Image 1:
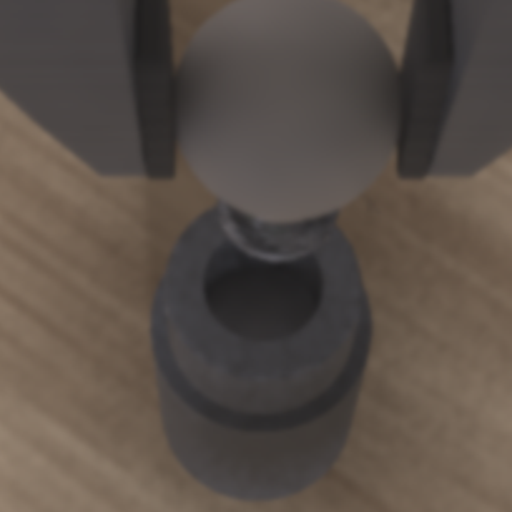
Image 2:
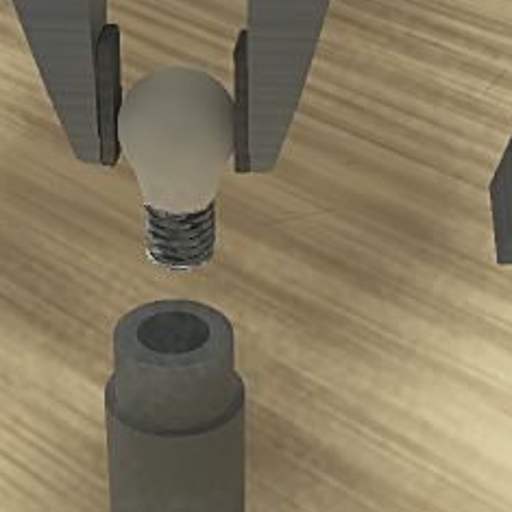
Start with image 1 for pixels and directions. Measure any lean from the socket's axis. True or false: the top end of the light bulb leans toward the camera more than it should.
True
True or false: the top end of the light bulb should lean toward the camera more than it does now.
False
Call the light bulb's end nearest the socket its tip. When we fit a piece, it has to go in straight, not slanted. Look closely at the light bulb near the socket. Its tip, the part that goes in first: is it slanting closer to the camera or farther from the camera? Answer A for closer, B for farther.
B
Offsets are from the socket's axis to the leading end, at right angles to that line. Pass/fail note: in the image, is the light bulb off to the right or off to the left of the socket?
Off to the right
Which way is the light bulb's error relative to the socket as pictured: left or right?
Right
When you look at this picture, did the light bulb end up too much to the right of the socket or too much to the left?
right
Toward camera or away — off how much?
2.7 mm away from the camera.
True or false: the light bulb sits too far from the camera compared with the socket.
True
